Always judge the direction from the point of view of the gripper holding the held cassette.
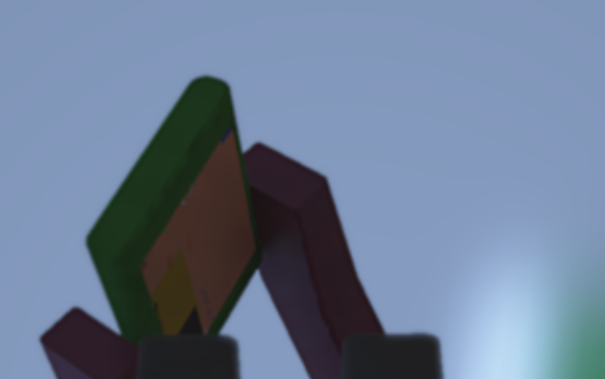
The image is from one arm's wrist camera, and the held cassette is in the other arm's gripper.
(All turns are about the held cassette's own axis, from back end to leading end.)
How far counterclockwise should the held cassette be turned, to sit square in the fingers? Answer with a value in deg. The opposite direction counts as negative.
15.9
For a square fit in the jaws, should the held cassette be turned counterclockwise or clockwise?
counterclockwise
